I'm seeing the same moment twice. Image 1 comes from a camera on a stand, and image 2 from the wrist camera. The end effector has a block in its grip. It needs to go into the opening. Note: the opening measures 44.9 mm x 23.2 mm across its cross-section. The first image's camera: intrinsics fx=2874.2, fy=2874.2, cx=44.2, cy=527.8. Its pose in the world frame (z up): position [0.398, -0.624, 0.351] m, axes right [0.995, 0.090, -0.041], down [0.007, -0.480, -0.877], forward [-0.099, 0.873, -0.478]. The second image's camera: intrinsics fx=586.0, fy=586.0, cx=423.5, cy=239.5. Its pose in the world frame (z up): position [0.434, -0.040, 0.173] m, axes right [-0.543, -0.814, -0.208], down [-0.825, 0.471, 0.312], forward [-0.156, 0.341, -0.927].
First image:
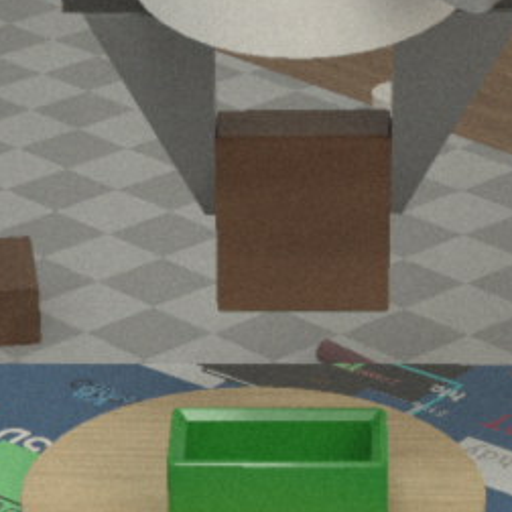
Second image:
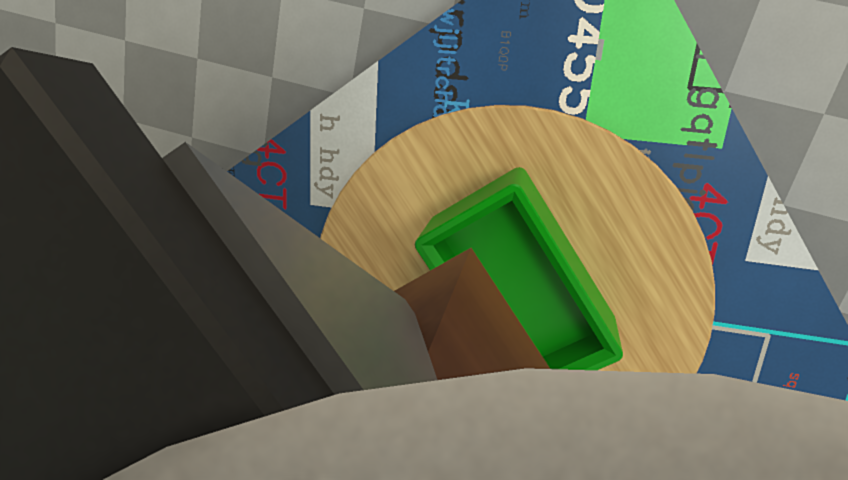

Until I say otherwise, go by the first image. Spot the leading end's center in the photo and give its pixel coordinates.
(302, 297)
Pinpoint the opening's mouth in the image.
(278, 434)
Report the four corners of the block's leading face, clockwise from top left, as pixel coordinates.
(222, 283), (384, 282), (385, 311), (220, 312)
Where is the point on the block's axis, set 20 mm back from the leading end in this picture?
(303, 218)
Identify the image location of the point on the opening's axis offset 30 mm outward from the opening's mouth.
(277, 321)
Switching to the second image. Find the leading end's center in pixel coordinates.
(487, 353)
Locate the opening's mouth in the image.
(517, 300)
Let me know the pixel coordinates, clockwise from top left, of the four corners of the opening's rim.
(431, 248), (511, 202), (604, 352), (523, 388)
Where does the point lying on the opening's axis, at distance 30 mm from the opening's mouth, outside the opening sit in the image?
(509, 360)
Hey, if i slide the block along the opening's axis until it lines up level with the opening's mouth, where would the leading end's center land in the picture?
(502, 282)
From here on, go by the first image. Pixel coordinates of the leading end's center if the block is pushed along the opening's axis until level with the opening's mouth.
(302, 433)
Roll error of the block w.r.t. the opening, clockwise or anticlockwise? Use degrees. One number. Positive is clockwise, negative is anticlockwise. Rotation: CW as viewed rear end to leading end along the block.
0
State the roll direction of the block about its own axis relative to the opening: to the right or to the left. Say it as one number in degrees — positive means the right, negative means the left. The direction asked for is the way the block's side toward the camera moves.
0
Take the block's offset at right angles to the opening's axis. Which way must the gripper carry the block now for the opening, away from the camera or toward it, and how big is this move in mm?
Toward the camera, 1 mm.
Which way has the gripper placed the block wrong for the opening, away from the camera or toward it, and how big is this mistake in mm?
Away from the camera, 1 mm.
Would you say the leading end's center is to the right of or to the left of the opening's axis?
right
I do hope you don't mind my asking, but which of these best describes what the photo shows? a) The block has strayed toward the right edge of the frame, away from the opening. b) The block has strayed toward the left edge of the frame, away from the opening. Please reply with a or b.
a
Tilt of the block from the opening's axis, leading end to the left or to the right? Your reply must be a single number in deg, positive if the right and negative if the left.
0
